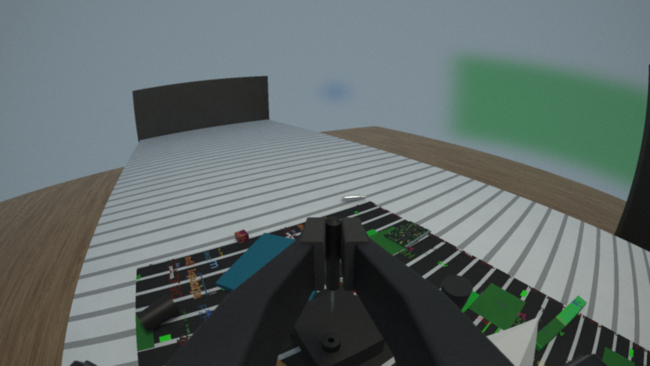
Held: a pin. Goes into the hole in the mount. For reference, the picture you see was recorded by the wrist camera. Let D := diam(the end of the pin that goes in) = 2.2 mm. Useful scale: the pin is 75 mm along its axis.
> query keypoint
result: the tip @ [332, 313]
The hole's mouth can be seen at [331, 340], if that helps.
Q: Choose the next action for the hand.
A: It's lined up and straight, so slide it straight in.
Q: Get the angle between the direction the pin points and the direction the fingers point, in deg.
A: 77°
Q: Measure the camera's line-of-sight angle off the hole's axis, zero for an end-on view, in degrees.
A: 34°
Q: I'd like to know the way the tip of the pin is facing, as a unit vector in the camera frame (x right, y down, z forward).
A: [0.00, 0.93, 0.36]
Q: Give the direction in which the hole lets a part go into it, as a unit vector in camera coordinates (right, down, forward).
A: [0.00, 0.93, 0.37]
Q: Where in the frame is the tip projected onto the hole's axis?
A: [331, 313]
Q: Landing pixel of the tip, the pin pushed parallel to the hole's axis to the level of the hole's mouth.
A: [332, 340]
